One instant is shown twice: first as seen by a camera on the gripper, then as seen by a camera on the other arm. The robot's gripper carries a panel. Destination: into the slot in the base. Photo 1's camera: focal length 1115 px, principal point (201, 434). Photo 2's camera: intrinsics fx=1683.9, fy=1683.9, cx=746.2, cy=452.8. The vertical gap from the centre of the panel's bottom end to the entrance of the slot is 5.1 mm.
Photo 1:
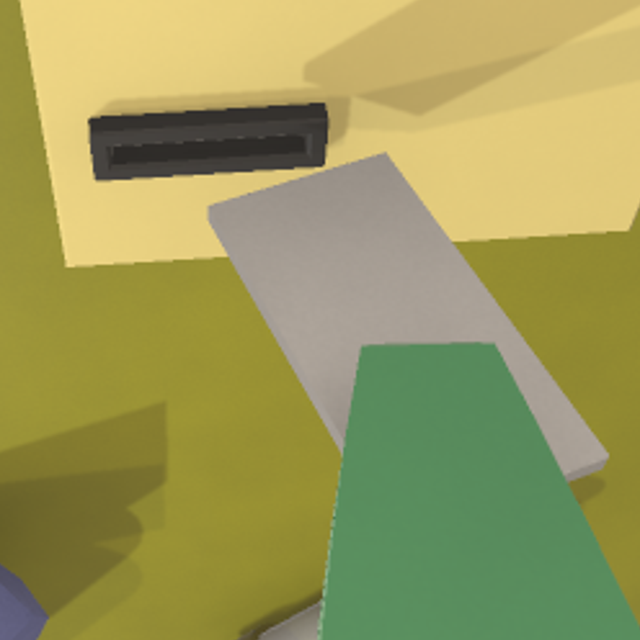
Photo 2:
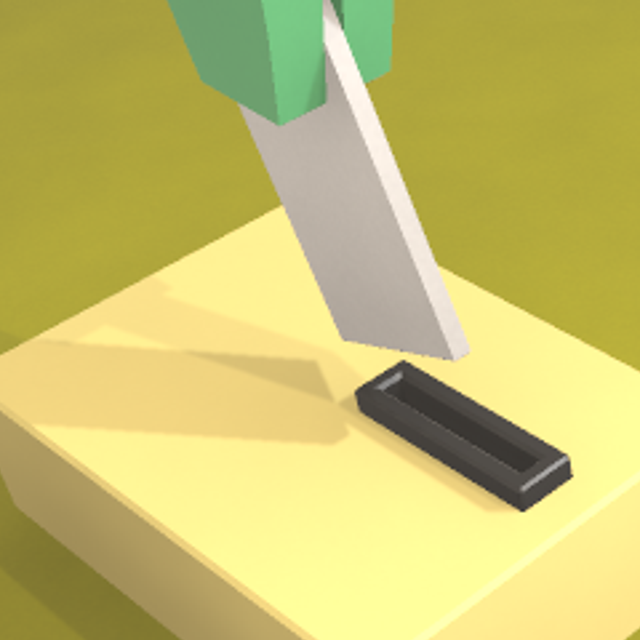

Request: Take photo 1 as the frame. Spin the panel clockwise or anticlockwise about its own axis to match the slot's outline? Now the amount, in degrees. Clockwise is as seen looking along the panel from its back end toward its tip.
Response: 0°

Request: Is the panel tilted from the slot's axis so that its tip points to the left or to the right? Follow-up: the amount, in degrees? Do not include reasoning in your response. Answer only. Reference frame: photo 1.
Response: Left, 18°

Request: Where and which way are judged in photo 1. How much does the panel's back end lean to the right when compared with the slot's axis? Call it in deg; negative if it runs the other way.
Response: 18

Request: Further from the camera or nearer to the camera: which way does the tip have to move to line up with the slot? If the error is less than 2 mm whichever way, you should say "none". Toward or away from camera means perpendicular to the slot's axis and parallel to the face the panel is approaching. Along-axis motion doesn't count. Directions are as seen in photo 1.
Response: Nearer
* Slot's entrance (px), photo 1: (209, 152)
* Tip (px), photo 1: (296, 184)
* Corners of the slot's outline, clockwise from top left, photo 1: (110, 149), (308, 136), (306, 155), (112, 167)
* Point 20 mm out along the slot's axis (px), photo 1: (222, 265)
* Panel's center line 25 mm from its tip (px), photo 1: (387, 322)
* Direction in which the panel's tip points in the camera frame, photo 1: [-0.38, -0.76, 0.53]
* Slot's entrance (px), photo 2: (458, 420)
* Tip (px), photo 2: (404, 346)
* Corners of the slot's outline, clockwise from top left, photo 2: (381, 386), (400, 374), (539, 456), (520, 470)
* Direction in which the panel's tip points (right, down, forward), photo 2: [0.28, 0.85, 0.45]
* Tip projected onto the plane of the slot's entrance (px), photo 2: (412, 379)
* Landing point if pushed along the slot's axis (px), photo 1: (292, 157)

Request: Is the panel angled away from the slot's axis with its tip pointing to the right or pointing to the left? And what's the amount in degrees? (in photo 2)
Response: Right, 9°

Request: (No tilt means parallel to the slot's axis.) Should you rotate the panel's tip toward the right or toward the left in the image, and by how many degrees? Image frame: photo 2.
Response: Toward the left, 9°

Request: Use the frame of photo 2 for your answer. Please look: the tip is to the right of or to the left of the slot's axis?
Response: Left

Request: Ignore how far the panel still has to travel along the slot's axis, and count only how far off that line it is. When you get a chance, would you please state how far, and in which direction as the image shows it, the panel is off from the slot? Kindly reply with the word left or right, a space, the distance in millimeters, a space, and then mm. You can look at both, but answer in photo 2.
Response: left 4.4 mm
